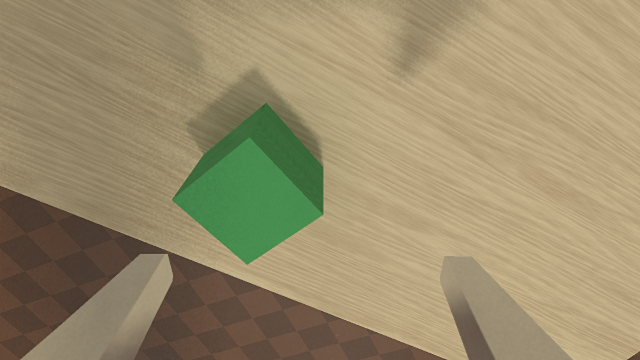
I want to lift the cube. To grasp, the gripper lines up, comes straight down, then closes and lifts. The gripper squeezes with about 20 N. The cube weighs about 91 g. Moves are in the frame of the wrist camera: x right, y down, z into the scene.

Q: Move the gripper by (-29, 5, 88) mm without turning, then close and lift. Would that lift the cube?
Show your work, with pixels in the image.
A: Open fingertips: (183, 235) and (331, 236)
Their height above the table: 23 mm
Way in: clear.
The fingers overlap it by 24 mm from their tips.
They meet a corner or a slope.
That's too steep for friction to hold.
Answer: No.

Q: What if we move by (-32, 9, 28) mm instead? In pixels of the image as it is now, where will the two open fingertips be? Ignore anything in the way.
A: (115, 272) and (330, 274)

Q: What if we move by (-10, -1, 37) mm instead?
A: (184, 241) and (385, 242)

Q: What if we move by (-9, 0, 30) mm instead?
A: (179, 246) and (391, 247)

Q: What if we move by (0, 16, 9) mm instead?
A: (182, 307) and (432, 309)
